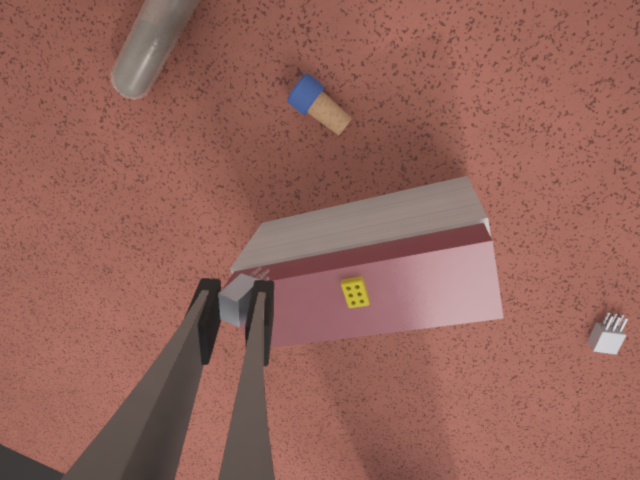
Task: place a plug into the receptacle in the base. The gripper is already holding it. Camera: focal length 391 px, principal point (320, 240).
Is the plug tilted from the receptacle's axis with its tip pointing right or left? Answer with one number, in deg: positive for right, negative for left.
14
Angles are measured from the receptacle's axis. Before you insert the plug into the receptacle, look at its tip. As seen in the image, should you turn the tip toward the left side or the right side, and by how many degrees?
The left side, 14 degrees
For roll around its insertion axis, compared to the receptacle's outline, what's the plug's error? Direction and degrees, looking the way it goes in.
Clockwise 22°
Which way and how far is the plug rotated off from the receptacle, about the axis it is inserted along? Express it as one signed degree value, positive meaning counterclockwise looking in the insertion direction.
-22°
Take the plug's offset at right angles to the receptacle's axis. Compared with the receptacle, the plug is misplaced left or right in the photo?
Left
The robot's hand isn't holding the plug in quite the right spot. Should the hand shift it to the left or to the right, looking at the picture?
It should shift it to the right.
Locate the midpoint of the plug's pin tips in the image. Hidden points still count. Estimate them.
(264, 276)
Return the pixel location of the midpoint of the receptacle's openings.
(355, 295)
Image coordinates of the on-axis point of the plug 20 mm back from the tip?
(234, 305)
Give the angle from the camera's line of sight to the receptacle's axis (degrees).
36 degrees
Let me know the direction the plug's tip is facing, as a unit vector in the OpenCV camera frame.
[0.41, -0.43, 0.81]
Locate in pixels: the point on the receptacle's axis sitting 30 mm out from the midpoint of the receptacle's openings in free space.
(346, 349)
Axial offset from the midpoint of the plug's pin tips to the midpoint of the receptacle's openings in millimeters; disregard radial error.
2.7 mm
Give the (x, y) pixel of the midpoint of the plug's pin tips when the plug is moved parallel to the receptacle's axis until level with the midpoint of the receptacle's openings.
(266, 272)
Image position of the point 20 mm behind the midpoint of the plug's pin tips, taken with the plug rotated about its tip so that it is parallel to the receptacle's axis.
(247, 308)
